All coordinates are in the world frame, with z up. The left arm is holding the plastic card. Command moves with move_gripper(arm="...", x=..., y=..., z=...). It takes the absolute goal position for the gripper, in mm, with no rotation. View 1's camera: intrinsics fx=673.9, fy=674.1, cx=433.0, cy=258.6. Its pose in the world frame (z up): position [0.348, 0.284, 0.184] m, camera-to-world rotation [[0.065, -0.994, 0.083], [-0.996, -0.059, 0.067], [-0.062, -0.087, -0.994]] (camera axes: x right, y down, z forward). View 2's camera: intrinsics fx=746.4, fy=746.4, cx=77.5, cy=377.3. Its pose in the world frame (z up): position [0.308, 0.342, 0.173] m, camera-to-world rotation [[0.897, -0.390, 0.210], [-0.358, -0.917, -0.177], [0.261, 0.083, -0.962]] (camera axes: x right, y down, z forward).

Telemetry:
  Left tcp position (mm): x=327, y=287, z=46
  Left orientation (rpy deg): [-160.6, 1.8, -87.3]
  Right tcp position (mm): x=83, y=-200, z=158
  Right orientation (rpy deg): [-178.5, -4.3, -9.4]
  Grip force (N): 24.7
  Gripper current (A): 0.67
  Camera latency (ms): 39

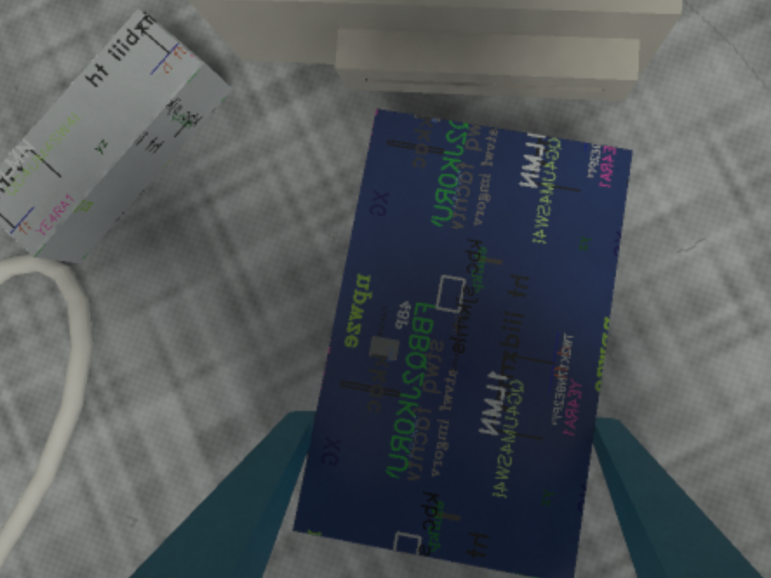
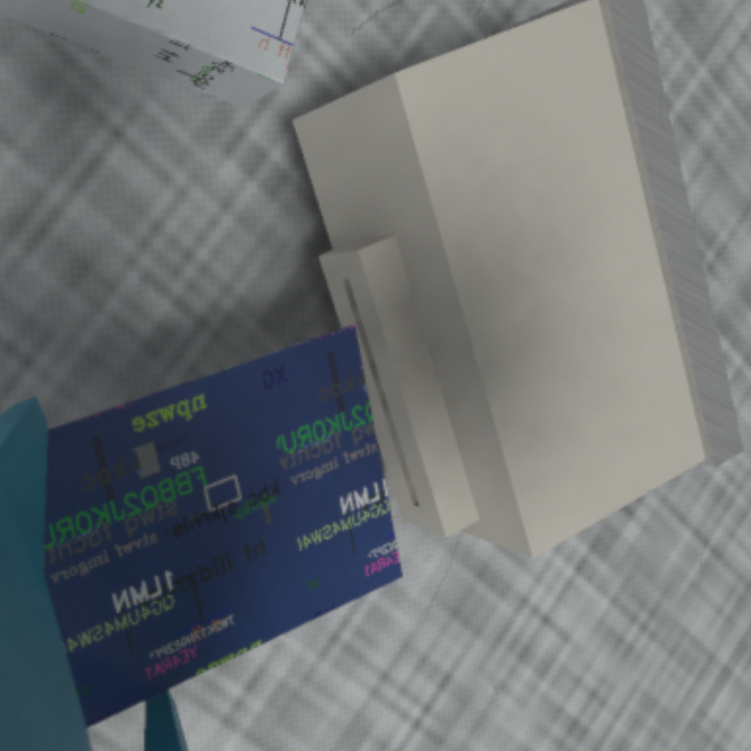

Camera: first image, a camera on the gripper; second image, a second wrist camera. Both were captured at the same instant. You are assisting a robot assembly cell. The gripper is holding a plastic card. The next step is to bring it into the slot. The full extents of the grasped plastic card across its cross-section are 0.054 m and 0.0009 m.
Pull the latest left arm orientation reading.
[-160.6, 1.8, -87.3]
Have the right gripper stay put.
move_gripper(arm="right", x=83, y=-200, z=158)
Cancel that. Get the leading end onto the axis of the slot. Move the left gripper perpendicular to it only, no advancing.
move_gripper(arm="left", x=327, y=292, z=31)
